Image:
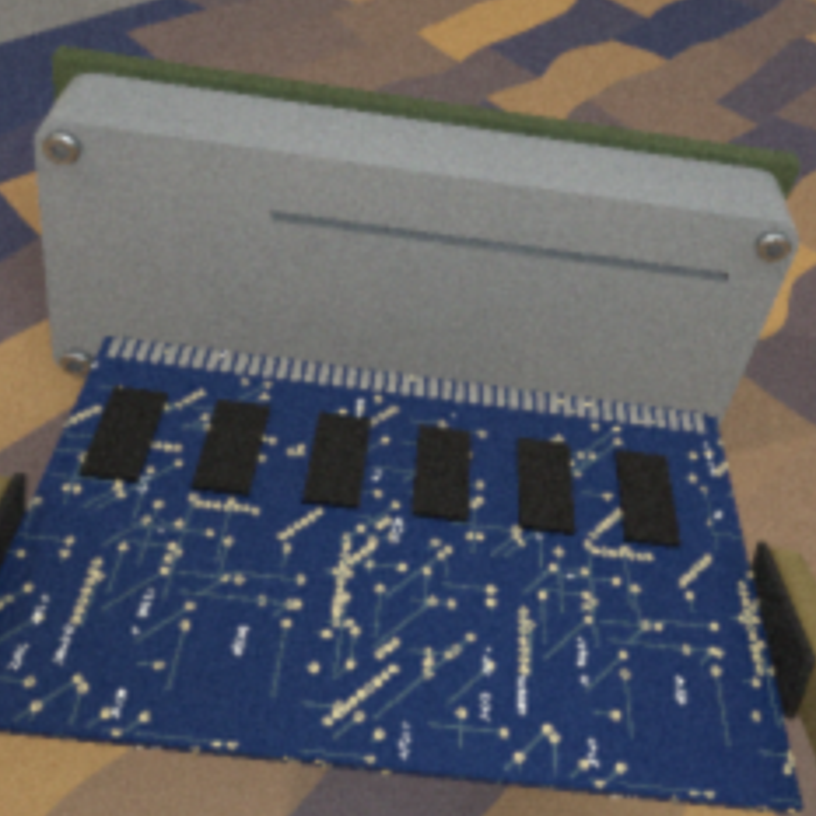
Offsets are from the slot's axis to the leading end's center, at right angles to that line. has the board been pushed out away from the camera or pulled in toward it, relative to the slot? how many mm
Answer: pulled in toward the camera, 17.0 mm
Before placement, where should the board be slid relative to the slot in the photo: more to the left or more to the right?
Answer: It should be slid more to the right.
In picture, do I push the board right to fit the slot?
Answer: Yes
